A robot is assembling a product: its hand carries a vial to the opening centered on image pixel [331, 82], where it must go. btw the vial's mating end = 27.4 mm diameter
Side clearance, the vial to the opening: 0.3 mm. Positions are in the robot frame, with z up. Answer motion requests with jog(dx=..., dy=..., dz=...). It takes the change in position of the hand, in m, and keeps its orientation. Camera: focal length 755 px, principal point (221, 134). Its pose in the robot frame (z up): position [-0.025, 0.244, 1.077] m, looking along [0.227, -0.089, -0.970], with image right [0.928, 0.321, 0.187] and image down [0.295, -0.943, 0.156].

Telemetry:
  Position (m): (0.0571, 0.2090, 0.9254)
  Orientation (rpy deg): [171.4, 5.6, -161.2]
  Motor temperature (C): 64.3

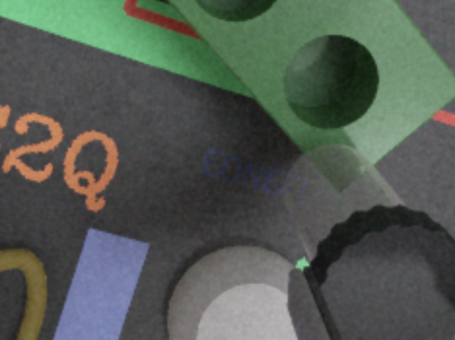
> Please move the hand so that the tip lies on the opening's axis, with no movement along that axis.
jog(dx=-0.0092, dy=0.0277, dz=0.0033)
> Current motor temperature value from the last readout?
64.3 C
